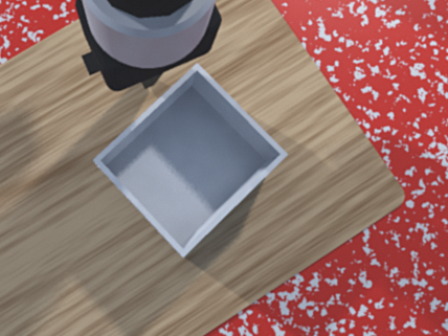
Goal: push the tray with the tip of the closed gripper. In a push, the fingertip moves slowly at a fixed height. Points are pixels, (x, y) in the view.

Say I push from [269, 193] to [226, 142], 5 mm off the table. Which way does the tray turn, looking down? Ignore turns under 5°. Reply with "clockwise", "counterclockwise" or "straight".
counterclockwise
